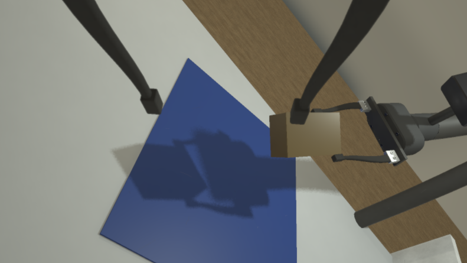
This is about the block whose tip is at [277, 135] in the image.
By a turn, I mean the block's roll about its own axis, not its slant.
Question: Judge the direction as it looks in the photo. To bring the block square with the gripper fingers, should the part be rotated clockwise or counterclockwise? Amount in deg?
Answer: Counterclockwise, 30°
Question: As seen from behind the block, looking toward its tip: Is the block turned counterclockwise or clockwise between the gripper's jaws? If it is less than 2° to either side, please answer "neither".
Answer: Counterclockwise
